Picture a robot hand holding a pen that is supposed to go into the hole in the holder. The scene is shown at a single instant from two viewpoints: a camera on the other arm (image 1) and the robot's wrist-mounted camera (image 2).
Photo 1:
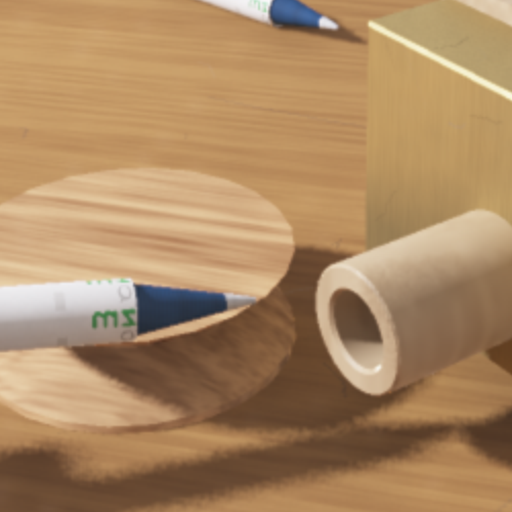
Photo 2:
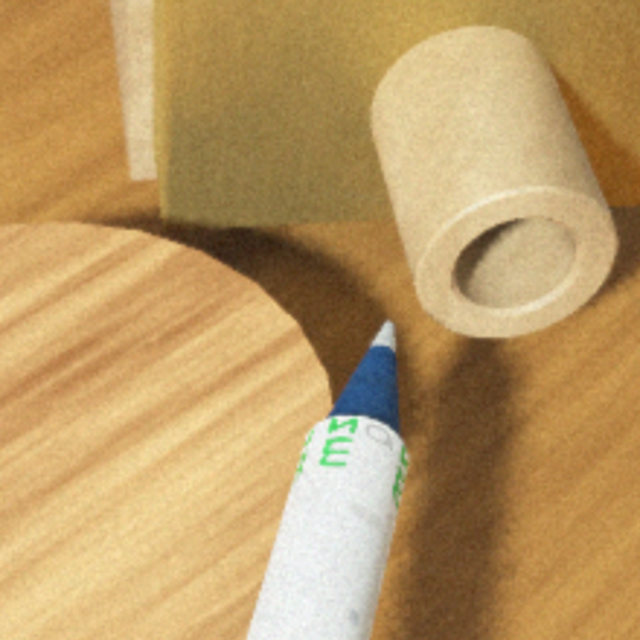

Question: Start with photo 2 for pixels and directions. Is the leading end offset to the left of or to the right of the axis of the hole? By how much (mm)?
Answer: left, 13.8 mm
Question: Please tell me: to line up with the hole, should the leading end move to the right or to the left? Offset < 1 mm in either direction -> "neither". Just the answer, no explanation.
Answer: right
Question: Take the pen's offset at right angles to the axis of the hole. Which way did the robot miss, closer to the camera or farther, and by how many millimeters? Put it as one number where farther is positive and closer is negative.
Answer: -6.0 mm
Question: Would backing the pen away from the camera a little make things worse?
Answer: No
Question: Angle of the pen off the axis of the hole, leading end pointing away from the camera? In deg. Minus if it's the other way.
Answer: 12
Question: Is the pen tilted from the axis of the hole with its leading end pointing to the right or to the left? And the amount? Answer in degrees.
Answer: right, 17 degrees
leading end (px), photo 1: [255, 300]
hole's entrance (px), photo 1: [355, 331]
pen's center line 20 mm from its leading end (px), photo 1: [127, 310]
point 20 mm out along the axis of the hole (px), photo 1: [244, 377]
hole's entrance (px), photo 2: [516, 268]
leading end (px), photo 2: [389, 325]
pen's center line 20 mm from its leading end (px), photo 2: [354, 461]
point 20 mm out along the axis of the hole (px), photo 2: [565, 410]
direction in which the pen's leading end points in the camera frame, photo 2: [0.25, -0.69, 0.68]
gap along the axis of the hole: 8.1 mm
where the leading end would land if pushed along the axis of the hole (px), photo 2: [375, 270]
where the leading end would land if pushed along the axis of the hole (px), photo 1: [298, 283]
